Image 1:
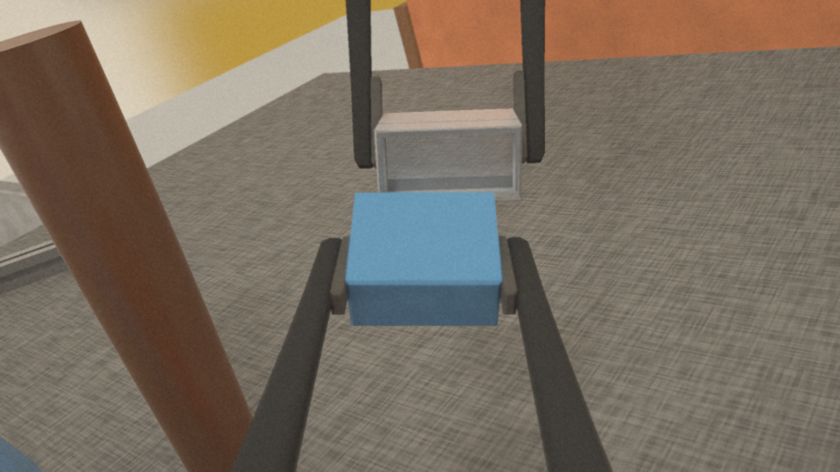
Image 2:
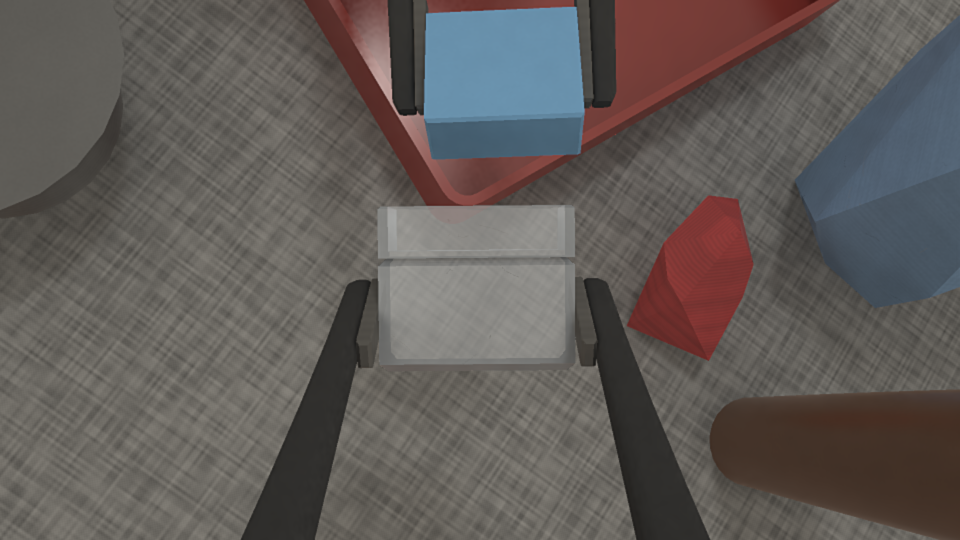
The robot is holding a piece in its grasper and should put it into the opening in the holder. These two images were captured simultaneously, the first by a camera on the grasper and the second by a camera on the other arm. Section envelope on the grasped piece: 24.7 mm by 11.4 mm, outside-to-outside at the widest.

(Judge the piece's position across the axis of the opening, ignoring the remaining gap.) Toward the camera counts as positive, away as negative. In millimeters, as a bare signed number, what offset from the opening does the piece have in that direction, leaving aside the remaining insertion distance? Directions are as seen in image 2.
-6

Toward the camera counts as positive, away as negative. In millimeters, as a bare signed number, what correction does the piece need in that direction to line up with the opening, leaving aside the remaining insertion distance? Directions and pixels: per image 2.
6

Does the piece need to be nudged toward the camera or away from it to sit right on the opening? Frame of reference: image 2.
Toward it

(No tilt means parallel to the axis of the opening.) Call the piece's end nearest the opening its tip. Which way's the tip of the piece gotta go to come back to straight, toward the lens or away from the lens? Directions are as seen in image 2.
Away

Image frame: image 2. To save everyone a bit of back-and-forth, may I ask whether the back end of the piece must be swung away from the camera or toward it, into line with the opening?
Toward

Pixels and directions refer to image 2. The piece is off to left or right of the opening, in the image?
Right

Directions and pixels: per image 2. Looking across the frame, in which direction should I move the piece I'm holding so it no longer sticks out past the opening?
To the left.

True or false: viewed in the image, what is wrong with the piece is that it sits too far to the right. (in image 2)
True
